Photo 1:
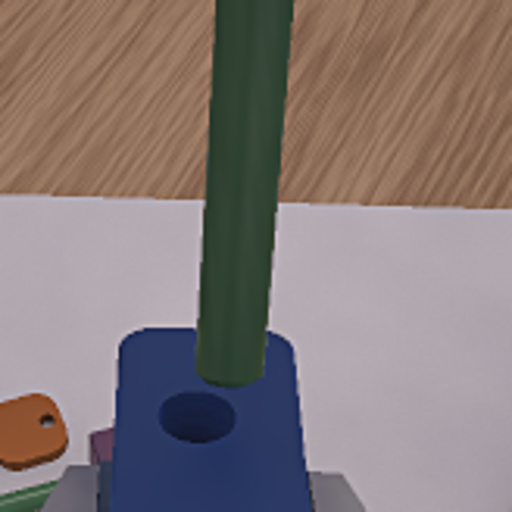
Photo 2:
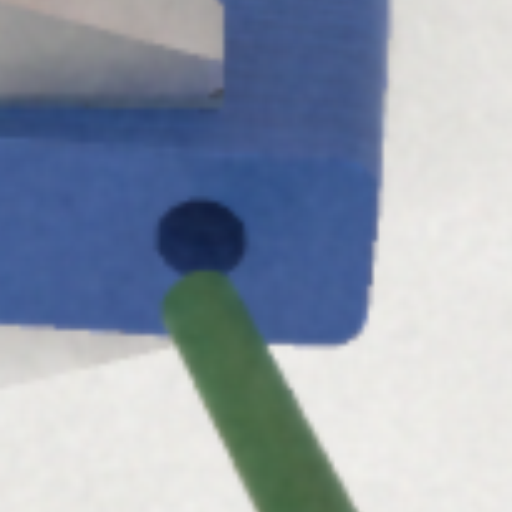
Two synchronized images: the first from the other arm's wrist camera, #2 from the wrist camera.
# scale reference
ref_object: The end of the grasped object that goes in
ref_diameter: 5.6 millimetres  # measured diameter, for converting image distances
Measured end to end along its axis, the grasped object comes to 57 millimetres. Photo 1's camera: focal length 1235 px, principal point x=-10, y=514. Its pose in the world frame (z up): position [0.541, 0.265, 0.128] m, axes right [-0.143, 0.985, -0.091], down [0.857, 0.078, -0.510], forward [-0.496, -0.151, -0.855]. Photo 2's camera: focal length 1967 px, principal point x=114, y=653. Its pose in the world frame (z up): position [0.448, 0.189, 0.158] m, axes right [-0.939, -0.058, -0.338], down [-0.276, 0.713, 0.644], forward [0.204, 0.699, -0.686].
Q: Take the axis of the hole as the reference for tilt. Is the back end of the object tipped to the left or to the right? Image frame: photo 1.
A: left
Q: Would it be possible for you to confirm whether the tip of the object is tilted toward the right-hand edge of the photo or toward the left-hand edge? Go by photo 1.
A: It is tilted toward the right-hand edge.
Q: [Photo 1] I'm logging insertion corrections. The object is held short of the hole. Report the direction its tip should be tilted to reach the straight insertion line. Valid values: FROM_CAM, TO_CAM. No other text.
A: FROM_CAM
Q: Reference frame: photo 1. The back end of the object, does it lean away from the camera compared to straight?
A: Yes
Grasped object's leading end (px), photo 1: x=228, y=379
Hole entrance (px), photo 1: x=197, y=416
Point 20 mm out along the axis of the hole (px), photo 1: x=213, y=214
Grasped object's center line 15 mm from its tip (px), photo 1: x=241, y=195
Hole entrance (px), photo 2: x=201, y=240
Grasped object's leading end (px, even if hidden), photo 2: x=196, y=299
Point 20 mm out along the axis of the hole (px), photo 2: x=172, y=405
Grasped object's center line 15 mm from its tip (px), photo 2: x=260, y=423
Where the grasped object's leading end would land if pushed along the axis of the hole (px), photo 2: x=201, y=267
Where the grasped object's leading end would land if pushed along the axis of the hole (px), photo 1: x=224, y=416
